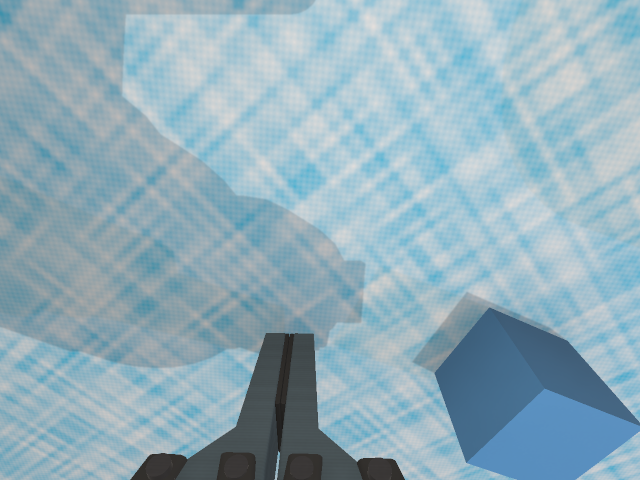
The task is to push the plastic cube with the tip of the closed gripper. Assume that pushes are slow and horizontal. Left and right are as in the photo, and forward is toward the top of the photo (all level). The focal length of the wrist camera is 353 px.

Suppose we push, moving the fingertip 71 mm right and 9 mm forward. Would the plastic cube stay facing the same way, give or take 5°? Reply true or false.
false
